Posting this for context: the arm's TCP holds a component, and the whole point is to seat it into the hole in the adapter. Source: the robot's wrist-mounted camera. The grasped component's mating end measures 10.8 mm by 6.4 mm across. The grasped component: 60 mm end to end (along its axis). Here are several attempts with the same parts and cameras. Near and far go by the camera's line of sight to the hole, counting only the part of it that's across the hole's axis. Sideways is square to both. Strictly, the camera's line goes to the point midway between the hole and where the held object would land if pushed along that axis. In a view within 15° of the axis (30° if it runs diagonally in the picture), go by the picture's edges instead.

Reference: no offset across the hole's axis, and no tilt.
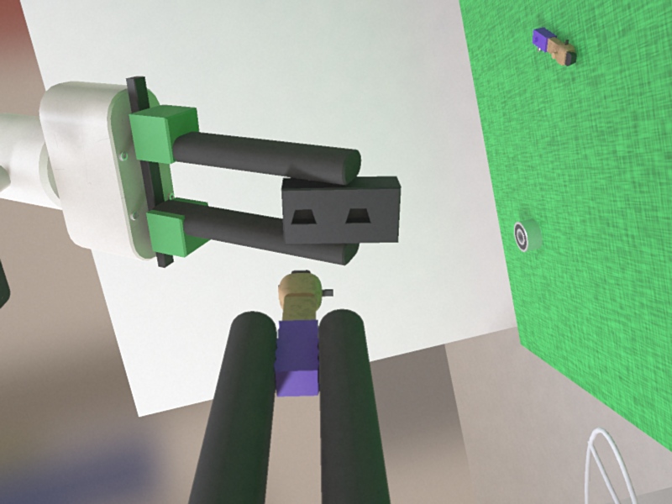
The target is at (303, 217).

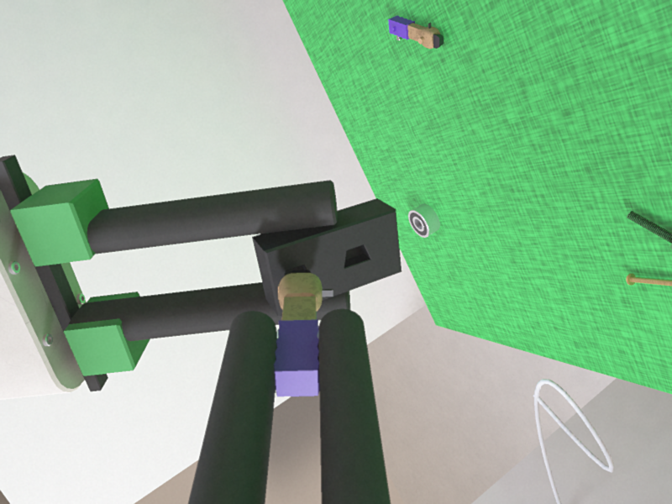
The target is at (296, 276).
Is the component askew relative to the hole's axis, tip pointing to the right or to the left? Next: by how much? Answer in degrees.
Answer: 20° right
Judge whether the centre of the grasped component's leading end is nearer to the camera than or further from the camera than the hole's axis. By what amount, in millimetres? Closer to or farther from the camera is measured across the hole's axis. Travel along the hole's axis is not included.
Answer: 0 mm
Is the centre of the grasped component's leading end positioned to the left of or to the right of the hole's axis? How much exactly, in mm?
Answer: 2 mm right

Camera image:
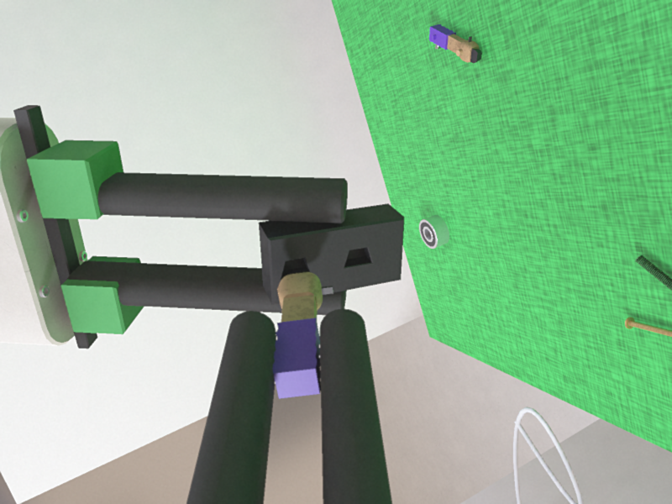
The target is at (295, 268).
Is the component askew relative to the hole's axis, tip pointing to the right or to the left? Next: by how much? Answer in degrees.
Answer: 16° right
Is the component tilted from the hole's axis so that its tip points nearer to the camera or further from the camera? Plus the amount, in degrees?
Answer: 8° further
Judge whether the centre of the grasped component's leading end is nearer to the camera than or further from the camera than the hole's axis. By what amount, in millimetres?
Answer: 2 mm further
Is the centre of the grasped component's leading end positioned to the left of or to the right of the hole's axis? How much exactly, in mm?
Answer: 0 mm

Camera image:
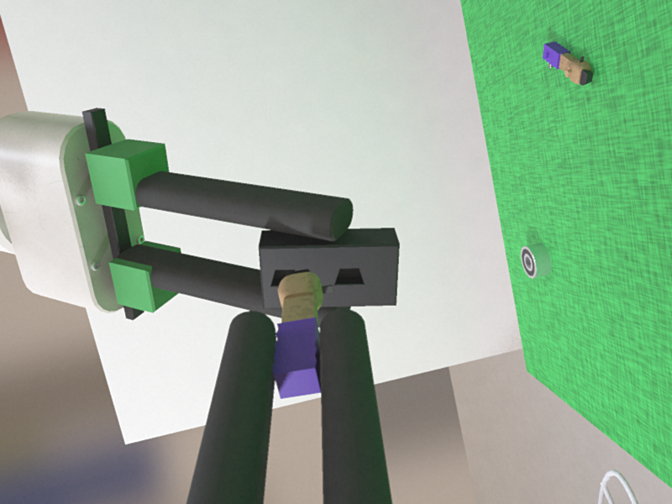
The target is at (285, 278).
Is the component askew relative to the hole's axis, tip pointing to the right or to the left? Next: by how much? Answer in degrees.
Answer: 0°
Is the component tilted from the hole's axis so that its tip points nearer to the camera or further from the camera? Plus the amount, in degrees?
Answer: 0°
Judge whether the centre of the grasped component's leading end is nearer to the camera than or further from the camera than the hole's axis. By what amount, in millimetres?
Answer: 8 mm nearer
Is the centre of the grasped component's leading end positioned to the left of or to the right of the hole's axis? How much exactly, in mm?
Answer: 6 mm right

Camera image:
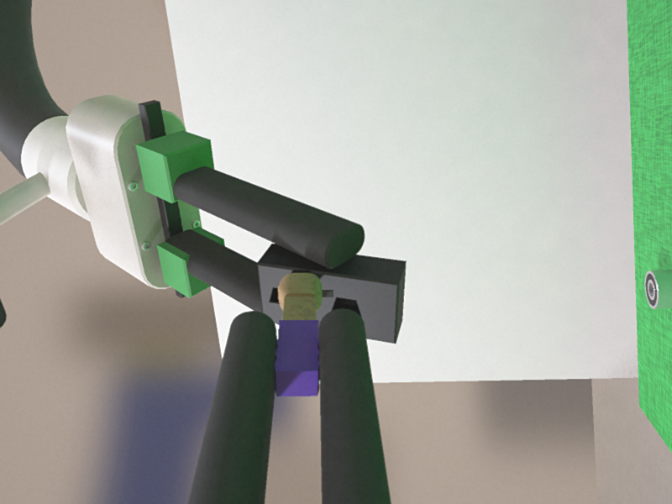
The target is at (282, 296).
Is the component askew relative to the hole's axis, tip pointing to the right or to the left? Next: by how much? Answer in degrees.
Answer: 14° left
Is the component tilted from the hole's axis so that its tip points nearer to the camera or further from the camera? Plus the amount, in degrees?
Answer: 12° further
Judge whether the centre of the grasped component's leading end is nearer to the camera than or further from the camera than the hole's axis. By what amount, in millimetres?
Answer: 15 mm nearer
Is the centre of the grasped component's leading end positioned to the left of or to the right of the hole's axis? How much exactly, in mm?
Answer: 2 mm right

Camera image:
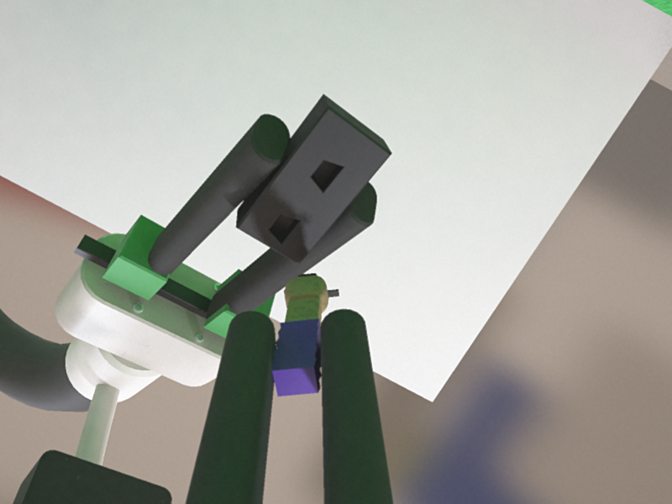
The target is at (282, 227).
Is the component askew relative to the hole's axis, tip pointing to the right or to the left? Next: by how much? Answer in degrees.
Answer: 7° right
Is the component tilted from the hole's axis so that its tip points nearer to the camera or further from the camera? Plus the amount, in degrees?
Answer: 6° further
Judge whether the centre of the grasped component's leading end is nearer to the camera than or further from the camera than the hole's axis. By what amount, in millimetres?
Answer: 19 mm further
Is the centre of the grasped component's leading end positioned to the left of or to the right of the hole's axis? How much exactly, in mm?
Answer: 7 mm right

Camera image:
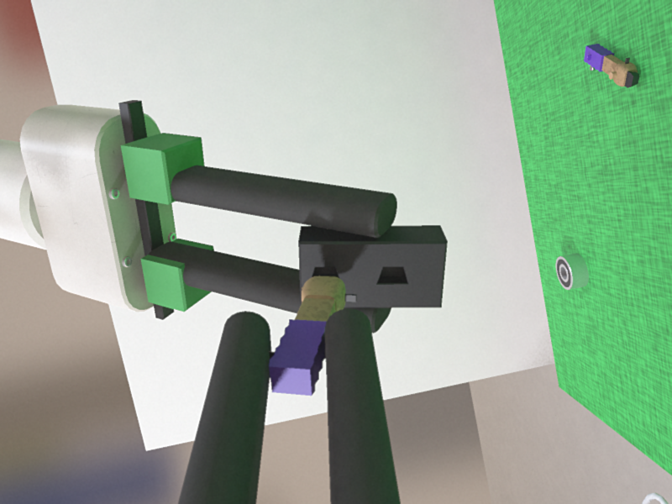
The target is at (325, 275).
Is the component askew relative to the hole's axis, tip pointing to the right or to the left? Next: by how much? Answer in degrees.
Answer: 10° right
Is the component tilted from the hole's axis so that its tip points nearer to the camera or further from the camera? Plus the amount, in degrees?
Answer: 0°
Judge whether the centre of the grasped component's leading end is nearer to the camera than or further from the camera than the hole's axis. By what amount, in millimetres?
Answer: 0 mm
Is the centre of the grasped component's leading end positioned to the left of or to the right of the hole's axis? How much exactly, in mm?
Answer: 2 mm right

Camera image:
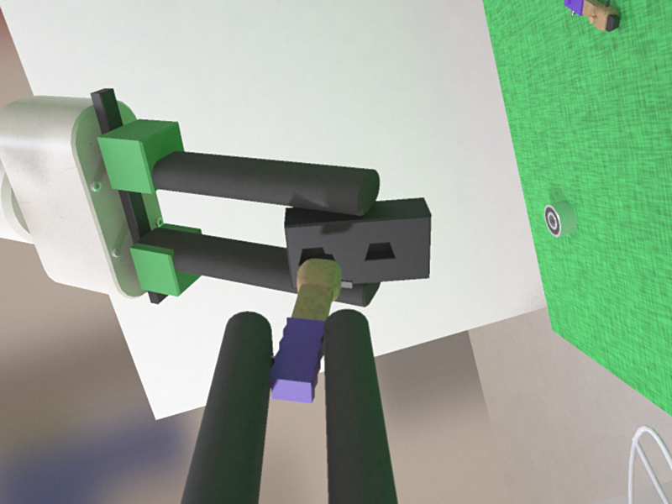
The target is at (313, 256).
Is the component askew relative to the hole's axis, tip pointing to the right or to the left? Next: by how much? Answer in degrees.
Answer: 11° right
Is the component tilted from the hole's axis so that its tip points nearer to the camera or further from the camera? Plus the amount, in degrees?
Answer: 7° nearer
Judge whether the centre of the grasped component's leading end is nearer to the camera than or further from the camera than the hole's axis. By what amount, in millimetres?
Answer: 4 mm nearer
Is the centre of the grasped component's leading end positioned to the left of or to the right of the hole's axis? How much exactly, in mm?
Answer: 4 mm right
